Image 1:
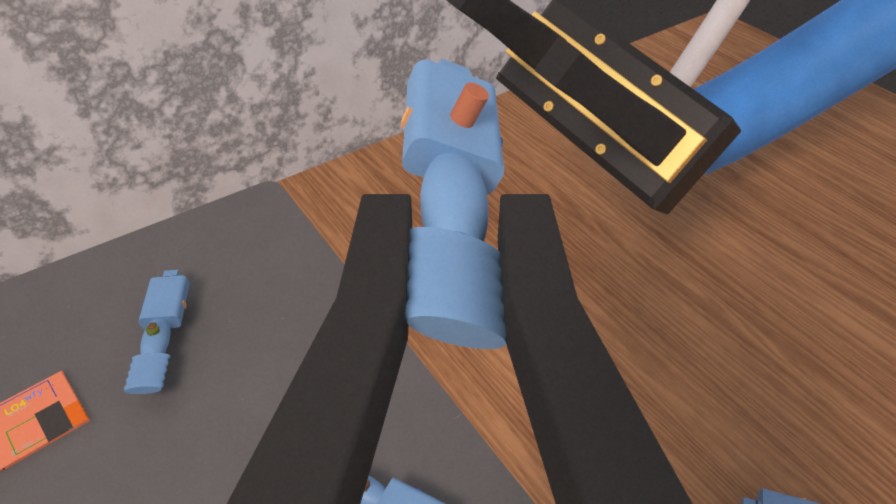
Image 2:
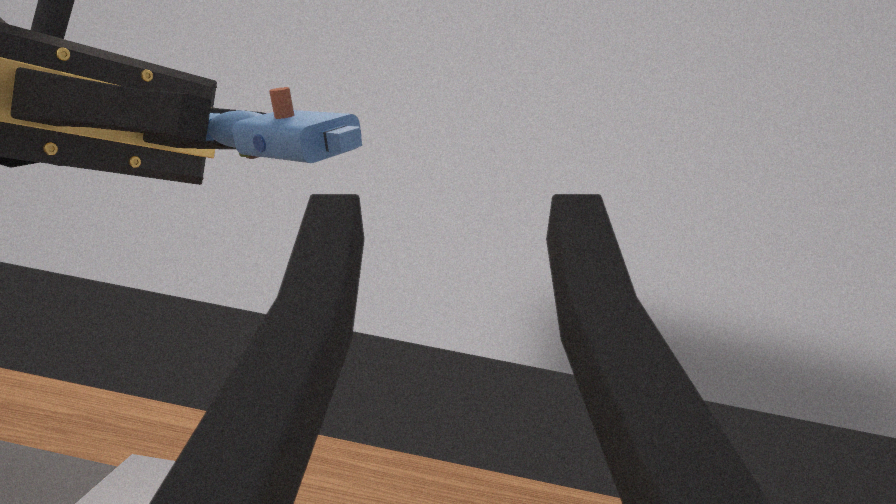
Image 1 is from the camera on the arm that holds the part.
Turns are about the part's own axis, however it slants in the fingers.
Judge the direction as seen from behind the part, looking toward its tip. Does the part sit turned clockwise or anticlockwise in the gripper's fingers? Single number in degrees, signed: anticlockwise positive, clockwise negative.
-23
